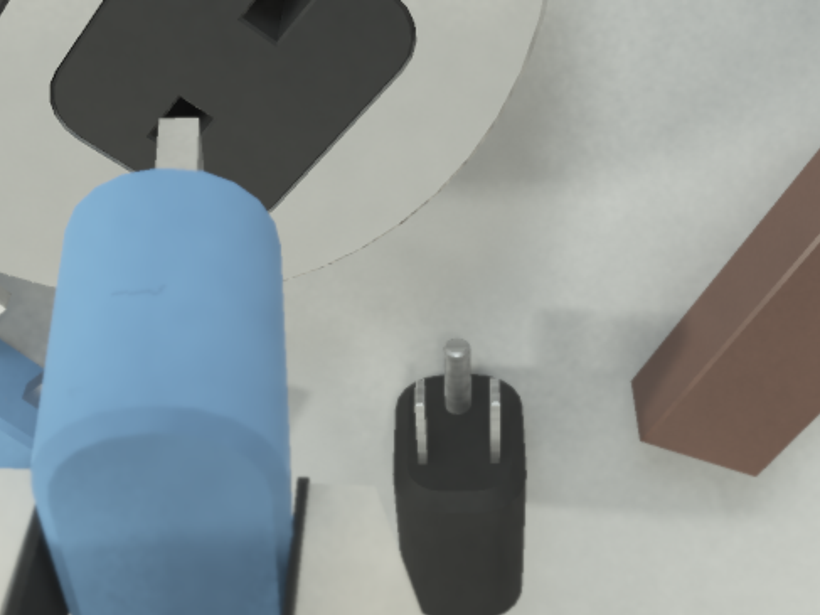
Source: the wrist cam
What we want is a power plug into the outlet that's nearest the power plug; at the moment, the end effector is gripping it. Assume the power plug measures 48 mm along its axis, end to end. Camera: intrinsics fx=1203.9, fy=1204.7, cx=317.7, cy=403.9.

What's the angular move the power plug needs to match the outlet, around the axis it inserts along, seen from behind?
37 degrees clockwise

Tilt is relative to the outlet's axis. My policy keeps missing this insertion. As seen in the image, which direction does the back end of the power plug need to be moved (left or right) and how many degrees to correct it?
Left, 7 degrees

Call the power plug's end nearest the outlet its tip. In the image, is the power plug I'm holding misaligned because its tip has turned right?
No

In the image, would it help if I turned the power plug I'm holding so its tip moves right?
Yes
